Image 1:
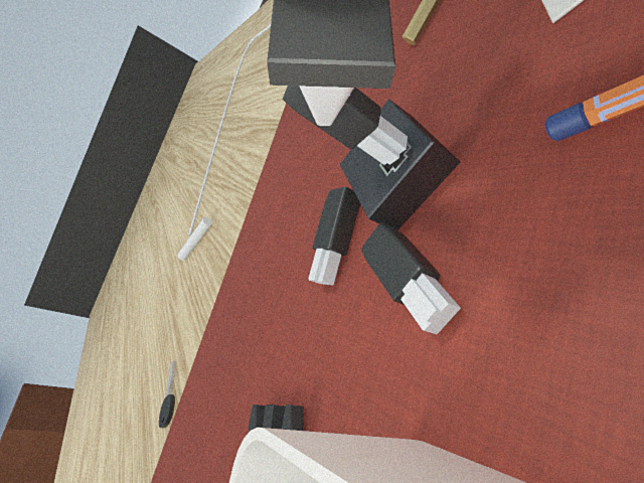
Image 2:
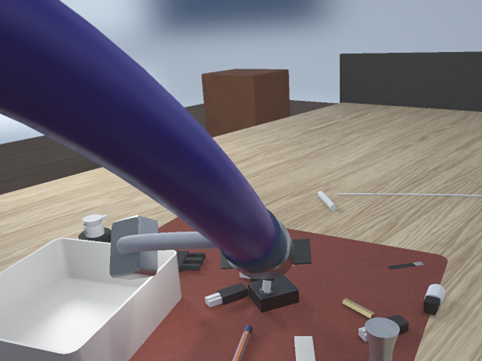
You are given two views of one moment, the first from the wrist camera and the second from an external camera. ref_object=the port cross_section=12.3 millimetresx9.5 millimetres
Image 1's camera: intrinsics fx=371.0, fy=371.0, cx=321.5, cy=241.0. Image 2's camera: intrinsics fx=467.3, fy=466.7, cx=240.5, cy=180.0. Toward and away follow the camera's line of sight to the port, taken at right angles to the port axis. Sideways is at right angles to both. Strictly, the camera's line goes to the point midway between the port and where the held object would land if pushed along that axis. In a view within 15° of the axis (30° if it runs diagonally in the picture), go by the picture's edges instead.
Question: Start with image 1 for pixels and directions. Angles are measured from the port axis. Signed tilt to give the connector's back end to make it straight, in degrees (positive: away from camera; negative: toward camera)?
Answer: -9°
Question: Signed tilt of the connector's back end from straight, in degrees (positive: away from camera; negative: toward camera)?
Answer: +9°
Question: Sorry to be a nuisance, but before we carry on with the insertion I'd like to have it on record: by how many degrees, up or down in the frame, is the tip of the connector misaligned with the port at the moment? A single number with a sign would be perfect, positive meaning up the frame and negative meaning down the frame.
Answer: -3°
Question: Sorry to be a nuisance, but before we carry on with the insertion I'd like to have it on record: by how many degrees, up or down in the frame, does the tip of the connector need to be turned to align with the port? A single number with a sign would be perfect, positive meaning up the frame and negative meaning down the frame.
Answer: +3°
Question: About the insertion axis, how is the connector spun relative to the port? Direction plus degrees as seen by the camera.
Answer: CW 28°
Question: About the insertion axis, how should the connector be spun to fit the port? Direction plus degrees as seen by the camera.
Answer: CCW 28°
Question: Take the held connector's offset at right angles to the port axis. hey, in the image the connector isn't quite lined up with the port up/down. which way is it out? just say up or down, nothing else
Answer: up
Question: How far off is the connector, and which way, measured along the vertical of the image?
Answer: 1.8 mm toward the top
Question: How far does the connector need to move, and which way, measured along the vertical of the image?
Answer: 1.8 mm toward the bottom
